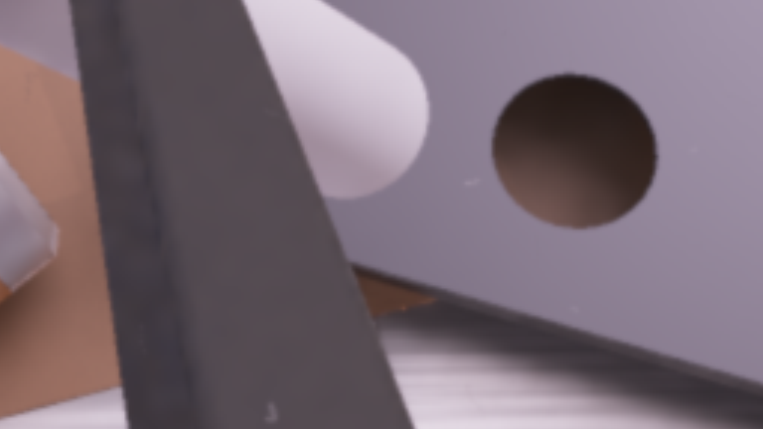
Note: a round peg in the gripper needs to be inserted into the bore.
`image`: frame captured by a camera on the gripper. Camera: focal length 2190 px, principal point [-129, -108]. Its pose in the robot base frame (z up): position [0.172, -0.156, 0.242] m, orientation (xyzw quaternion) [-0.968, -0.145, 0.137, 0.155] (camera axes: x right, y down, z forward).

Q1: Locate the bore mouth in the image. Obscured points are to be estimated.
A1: [574, 150]
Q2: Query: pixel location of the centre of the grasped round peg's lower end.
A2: [348, 116]
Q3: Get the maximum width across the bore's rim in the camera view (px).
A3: 167
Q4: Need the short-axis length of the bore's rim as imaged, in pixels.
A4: 153
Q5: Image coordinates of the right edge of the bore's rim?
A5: [657, 146]
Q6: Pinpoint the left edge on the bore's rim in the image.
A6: [492, 154]
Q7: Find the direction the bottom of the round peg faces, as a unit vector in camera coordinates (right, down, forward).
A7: [0.56, 0.29, 0.78]
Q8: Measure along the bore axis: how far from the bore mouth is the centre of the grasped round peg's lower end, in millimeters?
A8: Unclear when looking along the axis: probably 32 to 56 mm. A look from the side would settle it.
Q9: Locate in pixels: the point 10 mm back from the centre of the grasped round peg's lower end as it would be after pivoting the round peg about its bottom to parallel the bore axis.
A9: [345, 85]
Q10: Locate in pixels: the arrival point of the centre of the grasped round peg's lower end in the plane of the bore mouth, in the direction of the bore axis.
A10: [357, 224]
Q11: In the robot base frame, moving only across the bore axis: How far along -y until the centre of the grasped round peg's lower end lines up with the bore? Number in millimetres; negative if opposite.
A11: -13.3
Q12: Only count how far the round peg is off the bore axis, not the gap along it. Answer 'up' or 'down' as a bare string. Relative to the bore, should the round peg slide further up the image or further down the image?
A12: up
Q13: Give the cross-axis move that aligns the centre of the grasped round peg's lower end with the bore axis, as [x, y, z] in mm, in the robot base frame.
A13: [18.2, 13.3, 0.0]
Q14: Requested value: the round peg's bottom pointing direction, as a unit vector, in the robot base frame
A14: [0.34, 0.11, -0.93]
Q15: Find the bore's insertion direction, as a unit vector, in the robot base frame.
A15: [0.00, 0.00, -1.00]
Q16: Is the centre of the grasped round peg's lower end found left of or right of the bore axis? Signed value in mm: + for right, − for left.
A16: -21.6
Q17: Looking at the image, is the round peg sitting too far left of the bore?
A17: Yes
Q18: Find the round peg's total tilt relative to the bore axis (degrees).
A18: 21
